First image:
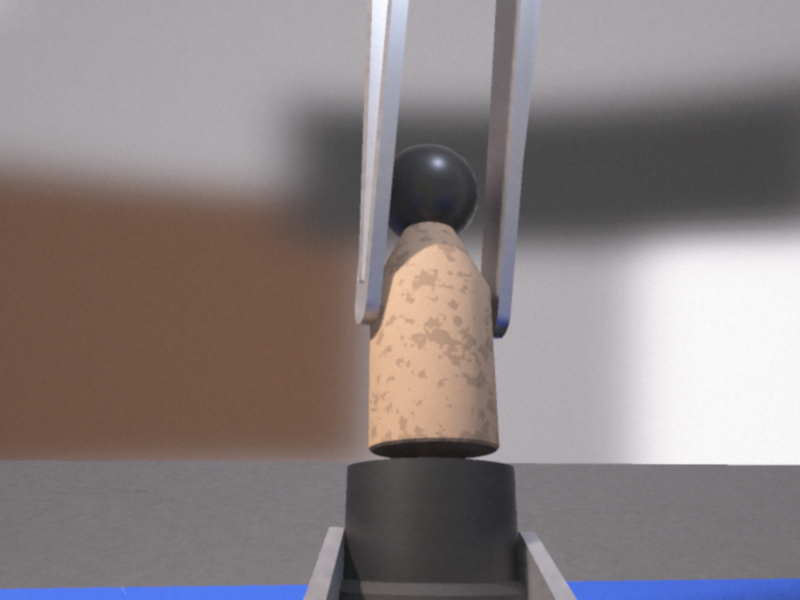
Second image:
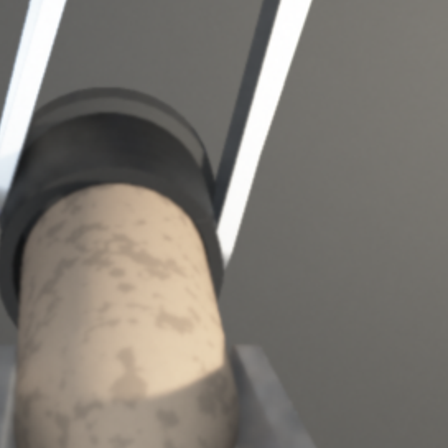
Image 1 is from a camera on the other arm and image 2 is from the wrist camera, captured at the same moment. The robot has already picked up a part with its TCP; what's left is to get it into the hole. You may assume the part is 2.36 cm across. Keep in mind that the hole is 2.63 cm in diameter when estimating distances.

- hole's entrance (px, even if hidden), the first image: (430, 468)
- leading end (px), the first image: (433, 451)
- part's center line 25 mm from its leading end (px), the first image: (430, 321)
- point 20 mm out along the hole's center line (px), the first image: (429, 363)
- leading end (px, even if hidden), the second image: (113, 264)
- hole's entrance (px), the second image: (110, 271)
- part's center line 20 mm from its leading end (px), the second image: (121, 359)
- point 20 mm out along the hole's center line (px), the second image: (116, 362)
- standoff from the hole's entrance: 3 mm
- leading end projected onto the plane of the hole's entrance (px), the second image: (112, 253)
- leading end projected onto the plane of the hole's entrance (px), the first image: (433, 467)

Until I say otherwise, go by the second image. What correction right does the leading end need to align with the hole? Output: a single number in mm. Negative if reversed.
0

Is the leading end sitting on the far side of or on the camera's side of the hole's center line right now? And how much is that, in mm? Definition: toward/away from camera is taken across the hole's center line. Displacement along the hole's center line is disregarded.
3 mm to the camera's side

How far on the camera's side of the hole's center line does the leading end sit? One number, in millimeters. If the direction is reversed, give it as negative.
3

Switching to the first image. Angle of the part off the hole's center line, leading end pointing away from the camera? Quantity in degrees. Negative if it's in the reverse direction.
-1
